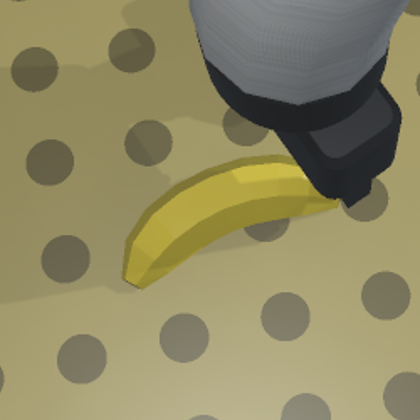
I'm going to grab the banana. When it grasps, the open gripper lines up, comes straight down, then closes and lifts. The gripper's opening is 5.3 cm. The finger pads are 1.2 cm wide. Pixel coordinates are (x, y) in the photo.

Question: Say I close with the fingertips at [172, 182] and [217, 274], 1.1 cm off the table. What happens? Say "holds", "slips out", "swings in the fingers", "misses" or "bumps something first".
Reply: holds
